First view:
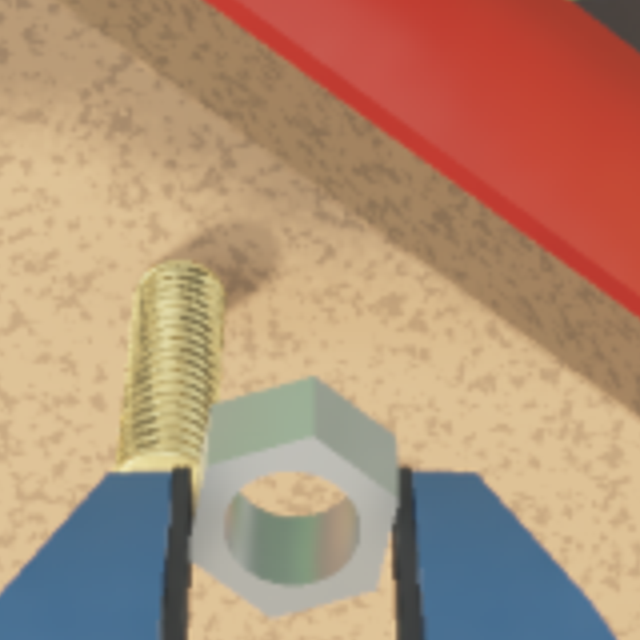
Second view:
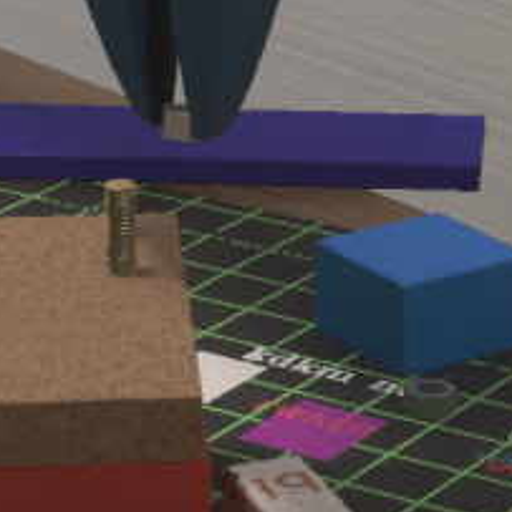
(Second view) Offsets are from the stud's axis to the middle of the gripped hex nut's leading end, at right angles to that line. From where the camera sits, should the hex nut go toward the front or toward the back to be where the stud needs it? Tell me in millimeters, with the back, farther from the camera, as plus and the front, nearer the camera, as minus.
-2 mm
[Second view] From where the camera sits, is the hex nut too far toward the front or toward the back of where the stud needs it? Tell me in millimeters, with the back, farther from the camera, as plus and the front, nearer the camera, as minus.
+2 mm
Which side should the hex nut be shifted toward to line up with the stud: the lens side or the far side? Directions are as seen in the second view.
the lens side
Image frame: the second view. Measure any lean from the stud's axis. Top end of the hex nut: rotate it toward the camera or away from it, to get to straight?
Toward
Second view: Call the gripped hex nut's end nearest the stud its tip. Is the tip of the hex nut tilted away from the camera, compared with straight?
No
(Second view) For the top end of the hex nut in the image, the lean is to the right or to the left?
right
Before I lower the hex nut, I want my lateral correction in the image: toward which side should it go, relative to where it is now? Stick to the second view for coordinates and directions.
The left.
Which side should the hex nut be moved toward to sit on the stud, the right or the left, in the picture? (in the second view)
left
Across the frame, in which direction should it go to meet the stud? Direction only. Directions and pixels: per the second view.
left
